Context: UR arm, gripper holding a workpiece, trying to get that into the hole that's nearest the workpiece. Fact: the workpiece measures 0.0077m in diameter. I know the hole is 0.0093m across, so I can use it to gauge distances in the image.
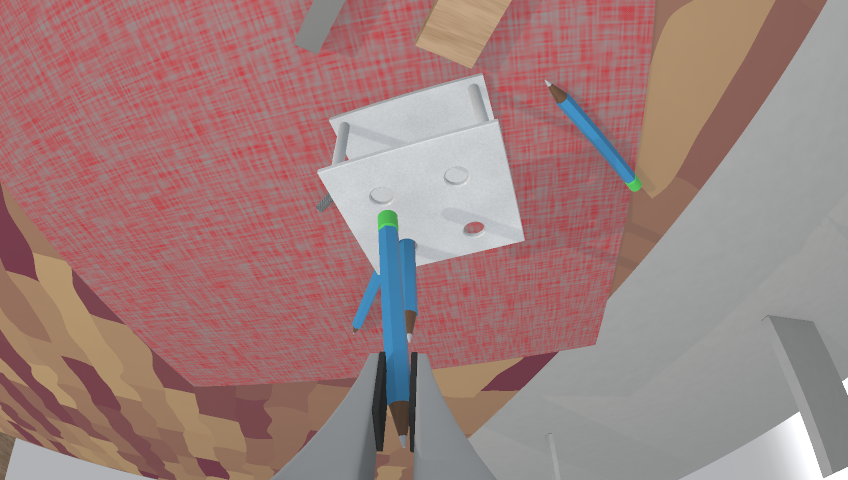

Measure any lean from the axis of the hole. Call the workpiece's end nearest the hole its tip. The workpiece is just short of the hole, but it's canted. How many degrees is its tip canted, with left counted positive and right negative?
+3°

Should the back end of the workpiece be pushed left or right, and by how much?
Left, 3°

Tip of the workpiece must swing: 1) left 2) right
2

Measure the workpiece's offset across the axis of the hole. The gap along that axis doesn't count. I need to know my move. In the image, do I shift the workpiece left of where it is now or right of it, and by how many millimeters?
Left of it, 2.3 mm

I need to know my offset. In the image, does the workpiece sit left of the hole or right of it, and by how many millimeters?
Right of it, 2.3 mm

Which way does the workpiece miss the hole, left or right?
right

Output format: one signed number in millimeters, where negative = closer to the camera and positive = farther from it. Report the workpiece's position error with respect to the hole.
-1.4

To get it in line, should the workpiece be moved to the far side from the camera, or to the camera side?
To the far side from the camera, 1.4 mm.

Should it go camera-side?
No.
